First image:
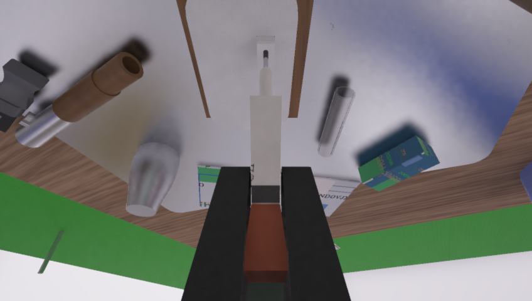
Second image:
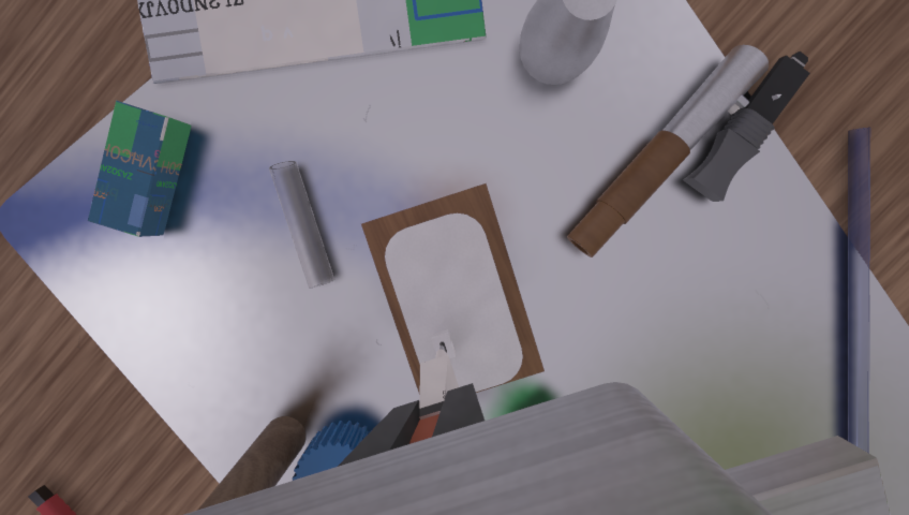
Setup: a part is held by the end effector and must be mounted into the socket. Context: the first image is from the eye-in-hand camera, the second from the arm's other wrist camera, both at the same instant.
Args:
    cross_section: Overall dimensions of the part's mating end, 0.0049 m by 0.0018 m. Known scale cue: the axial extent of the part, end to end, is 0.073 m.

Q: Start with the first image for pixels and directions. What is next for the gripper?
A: It's lined up and straight, so push it straight in.
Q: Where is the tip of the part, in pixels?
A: (265, 62)
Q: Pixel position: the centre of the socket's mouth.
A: (265, 55)
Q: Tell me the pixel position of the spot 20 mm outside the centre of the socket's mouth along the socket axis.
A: (265, 88)
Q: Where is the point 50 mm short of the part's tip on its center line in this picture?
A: (265, 175)
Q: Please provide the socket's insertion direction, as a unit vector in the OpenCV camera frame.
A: [0.00, -0.78, 0.62]
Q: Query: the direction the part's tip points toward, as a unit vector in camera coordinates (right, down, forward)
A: [0.00, -0.78, 0.62]
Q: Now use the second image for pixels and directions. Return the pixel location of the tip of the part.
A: (443, 351)
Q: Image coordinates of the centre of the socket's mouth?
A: (443, 347)
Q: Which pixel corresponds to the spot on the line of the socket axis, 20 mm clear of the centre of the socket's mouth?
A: (442, 365)
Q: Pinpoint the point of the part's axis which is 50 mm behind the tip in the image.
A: (438, 412)
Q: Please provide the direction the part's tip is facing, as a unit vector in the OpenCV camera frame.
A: [0.00, -0.09, 1.00]
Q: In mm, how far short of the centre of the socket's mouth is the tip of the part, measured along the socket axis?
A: 5 mm
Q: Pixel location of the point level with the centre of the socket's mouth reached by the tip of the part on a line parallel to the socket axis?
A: (443, 347)
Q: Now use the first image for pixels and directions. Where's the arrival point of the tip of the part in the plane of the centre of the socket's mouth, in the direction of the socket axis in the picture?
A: (265, 55)
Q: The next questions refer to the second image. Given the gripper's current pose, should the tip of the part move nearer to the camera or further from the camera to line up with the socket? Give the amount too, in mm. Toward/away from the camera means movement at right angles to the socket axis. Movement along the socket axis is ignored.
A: 0 mm
